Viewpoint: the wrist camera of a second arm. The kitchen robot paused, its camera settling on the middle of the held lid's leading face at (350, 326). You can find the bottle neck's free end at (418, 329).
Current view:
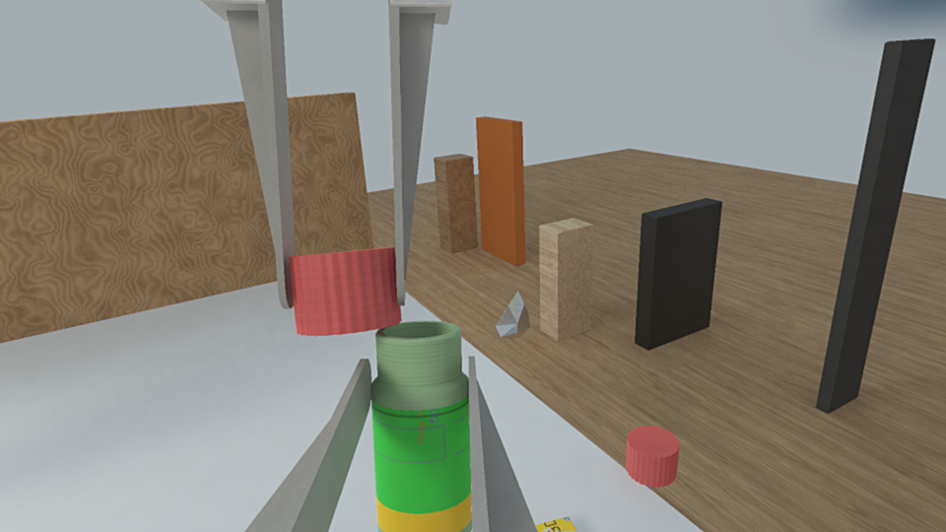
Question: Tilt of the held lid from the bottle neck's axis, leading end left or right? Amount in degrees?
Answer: right, 3 degrees

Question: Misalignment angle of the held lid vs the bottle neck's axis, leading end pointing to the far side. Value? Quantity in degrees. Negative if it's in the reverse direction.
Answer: -5

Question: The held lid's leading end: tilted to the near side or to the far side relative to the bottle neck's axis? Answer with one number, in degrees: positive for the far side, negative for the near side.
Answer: -5

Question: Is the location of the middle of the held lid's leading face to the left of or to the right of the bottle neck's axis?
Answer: left

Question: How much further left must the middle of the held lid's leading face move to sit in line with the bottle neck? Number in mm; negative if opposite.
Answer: -21

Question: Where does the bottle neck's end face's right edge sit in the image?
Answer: (458, 327)

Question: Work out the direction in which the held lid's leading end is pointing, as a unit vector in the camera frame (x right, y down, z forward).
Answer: [0.09, 0.99, 0.05]

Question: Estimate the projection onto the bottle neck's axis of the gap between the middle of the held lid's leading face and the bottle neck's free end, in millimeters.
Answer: 2 mm

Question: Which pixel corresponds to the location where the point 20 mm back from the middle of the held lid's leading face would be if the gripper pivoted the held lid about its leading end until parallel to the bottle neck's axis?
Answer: (346, 262)

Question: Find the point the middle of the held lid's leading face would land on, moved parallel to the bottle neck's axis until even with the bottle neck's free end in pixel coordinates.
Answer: (350, 331)

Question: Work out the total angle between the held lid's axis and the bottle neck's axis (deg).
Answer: 5 degrees
